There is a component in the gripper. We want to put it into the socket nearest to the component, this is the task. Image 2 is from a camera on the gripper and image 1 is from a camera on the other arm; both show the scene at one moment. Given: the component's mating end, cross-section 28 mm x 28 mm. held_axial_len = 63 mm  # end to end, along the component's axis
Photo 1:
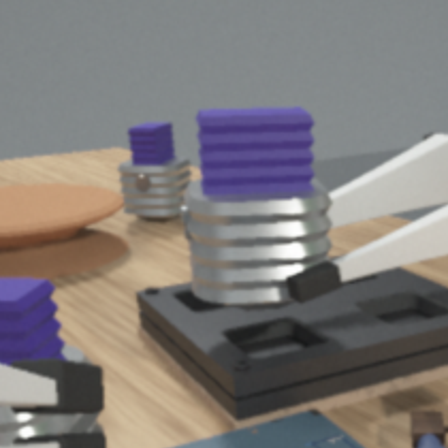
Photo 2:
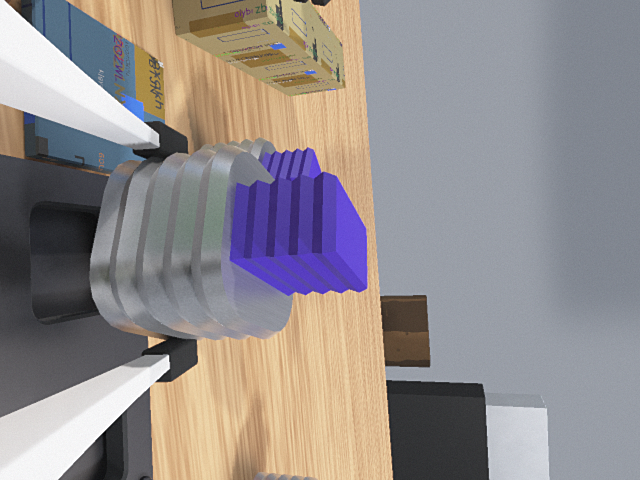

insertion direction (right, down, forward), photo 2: [-0.96, 0.05, 0.28]
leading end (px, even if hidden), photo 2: [133, 256]
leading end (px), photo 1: [261, 303]
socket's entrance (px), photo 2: [81, 261]
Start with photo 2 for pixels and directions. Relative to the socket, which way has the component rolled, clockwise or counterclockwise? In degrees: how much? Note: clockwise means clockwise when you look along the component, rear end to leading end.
clockwise, 19 deg
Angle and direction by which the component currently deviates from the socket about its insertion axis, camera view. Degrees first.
19° clockwise
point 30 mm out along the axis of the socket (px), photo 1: [270, 254]
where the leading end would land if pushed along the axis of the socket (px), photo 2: [94, 258]
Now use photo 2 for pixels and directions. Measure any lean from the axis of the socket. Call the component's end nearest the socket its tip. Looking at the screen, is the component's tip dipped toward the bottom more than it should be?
Yes
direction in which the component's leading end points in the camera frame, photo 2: [-0.96, 0.08, 0.28]
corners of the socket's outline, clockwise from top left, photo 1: [220, 331], [291, 316], [330, 340], [254, 358]
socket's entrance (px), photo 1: [274, 336]
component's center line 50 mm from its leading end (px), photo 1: [255, 154]
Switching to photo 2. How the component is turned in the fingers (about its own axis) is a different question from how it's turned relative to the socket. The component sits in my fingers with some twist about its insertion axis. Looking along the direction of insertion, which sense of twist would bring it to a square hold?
Counterclockwise
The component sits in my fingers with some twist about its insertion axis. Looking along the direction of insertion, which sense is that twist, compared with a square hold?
Clockwise
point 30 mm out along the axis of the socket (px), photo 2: [175, 256]
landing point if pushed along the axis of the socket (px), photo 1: [263, 339]
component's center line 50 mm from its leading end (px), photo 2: [303, 242]
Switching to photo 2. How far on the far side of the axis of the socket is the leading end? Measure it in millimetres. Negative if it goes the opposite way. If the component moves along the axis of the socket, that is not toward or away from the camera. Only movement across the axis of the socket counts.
4.6
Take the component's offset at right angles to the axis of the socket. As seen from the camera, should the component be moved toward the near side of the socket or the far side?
near
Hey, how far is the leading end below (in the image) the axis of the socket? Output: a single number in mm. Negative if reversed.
-0.5
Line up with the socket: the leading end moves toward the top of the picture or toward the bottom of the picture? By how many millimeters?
down, 0.5 mm
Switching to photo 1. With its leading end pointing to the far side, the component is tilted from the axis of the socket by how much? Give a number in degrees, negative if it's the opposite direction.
1
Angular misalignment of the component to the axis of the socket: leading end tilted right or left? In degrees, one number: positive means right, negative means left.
-1
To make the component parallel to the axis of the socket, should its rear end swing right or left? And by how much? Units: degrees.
left, 1 deg
